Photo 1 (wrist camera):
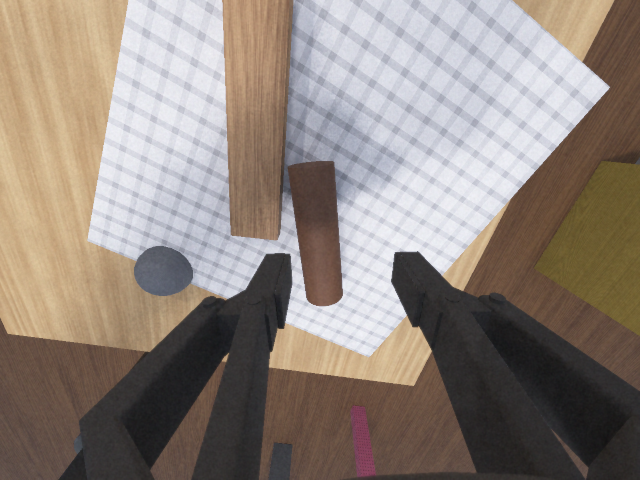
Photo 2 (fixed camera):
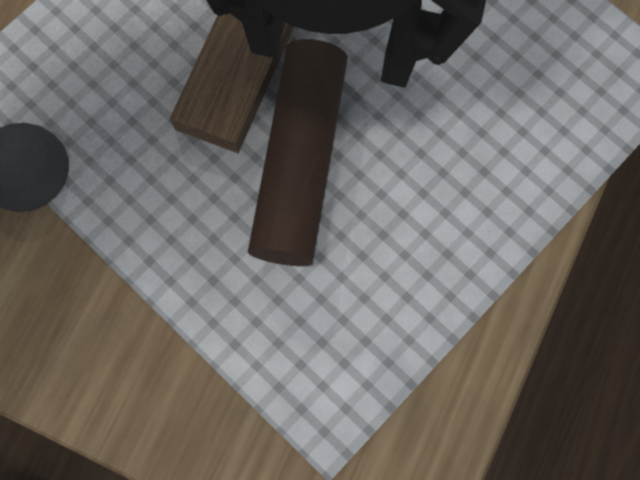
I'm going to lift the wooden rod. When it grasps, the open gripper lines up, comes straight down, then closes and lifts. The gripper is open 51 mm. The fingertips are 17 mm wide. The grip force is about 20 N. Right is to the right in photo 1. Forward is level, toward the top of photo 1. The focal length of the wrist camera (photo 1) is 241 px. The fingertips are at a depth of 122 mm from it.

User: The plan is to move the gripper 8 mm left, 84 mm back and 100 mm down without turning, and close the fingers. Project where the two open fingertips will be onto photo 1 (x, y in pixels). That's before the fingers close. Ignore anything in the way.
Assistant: (298, 288) and (348, 288)

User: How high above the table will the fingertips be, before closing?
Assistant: 8 mm

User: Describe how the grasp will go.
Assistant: It's held firmly, and lifts cleanly.

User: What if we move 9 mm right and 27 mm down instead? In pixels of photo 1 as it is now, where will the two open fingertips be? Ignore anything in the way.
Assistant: (311, 245) and (394, 244)

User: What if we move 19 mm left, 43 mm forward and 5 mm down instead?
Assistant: (246, 180) and (358, 178)
